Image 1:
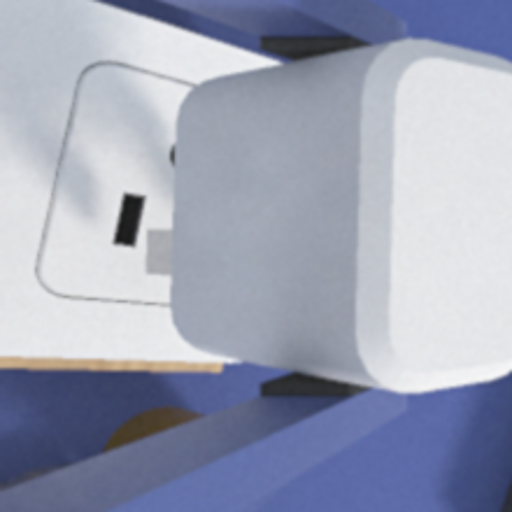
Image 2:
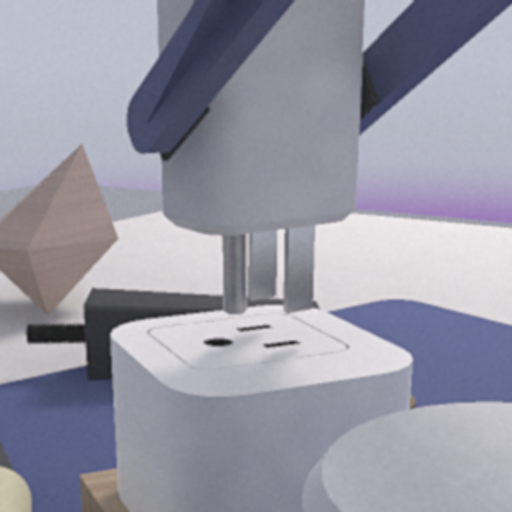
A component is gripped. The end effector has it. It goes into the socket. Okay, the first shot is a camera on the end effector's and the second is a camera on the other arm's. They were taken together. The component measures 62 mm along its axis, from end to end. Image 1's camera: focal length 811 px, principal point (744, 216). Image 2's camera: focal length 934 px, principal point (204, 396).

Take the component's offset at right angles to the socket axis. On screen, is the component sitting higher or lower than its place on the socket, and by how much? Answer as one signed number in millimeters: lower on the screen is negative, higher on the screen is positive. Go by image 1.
-3.4 mm
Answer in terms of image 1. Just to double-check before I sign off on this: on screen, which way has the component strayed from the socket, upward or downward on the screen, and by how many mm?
Downward, 3.4 mm
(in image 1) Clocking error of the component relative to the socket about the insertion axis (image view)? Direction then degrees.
CCW 8.6 deg
